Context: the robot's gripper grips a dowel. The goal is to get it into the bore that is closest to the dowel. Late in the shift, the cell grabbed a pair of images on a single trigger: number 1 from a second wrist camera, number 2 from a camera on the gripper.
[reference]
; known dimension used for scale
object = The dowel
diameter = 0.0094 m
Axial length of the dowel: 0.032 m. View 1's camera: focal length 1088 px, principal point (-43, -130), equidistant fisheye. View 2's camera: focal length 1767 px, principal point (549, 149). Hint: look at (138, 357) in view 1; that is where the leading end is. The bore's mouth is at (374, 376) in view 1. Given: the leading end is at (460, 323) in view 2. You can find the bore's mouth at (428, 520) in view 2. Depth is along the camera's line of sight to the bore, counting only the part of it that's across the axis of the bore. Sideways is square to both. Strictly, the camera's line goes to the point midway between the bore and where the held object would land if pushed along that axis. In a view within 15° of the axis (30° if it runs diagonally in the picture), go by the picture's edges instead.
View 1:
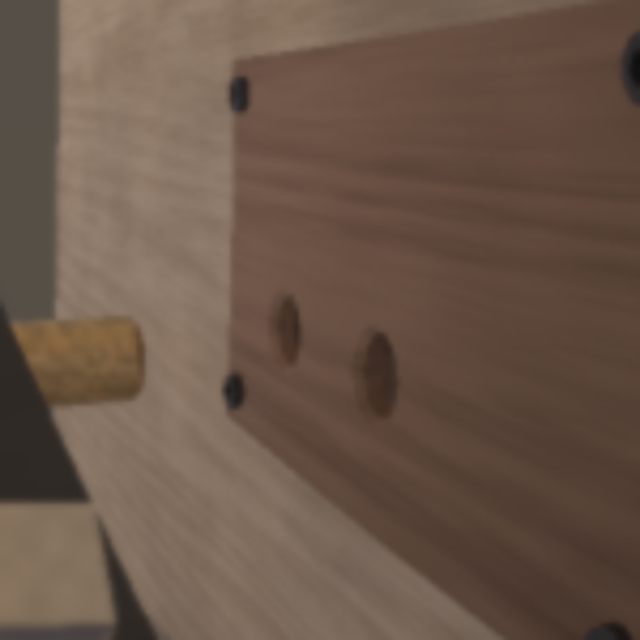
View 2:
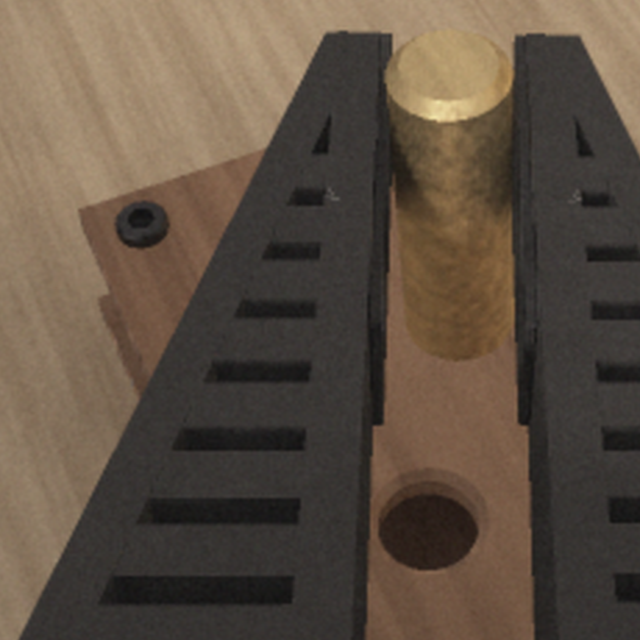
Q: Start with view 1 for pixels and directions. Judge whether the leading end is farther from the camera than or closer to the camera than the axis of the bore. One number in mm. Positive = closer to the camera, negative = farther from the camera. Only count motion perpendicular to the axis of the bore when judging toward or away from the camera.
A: -1.3
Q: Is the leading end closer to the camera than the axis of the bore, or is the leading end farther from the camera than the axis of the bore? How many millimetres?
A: Farther, 1.3 mm
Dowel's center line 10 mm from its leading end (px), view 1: (43, 364)
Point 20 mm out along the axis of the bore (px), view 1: (201, 394)
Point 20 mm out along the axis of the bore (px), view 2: (429, 402)
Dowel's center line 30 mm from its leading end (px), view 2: (449, 80)
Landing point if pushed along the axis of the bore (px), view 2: (455, 485)
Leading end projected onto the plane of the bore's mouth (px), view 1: (367, 338)
